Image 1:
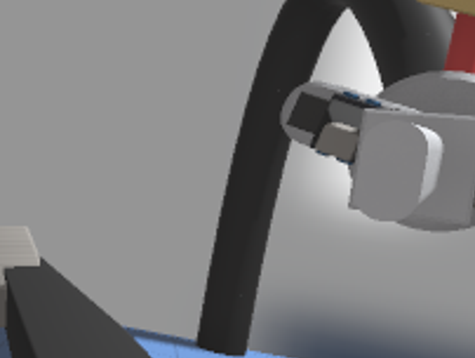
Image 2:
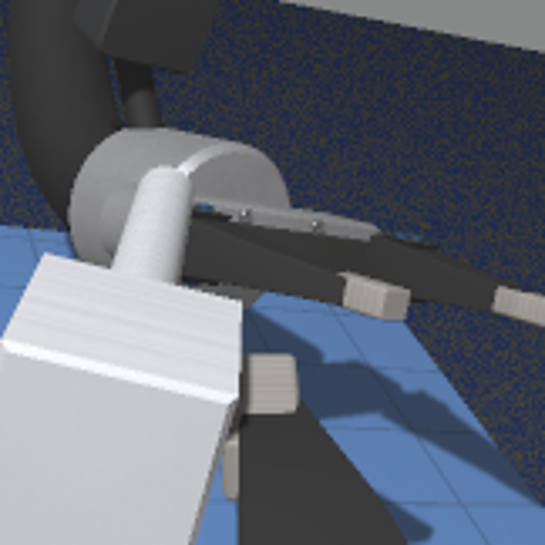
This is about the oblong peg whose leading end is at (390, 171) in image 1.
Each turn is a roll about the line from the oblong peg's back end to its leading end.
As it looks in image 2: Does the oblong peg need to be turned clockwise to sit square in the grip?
no
